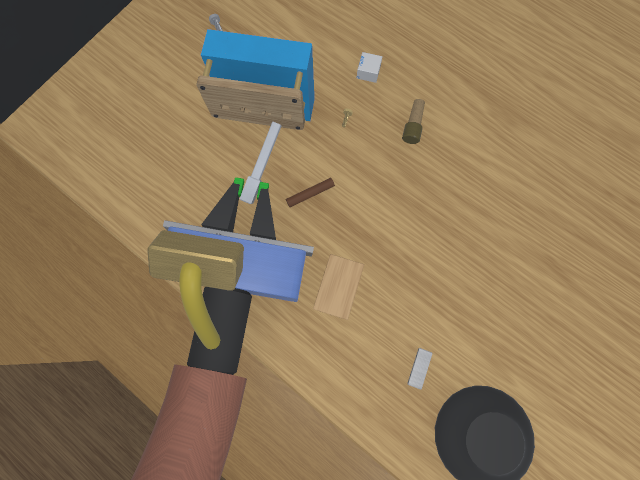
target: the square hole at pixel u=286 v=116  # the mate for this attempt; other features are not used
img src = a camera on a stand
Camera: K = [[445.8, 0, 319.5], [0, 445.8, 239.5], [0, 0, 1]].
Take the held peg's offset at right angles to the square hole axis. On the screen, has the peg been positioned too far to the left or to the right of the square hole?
It has been positioned too far to the left.

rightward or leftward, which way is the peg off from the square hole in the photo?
leftward

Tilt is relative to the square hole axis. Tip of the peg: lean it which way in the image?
Left

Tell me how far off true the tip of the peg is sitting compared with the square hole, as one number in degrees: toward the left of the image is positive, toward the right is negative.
-10.0°

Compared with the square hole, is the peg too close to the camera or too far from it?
Too far

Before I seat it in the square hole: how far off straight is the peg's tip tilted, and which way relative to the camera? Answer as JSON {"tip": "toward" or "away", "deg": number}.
{"tip": "toward", "deg": 21.4}

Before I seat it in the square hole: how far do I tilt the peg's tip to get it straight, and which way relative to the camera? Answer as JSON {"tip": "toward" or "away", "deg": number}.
{"tip": "away", "deg": 21.4}

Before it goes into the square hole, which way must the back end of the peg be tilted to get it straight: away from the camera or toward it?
The back end must be tilted 21.4° toward the camera.
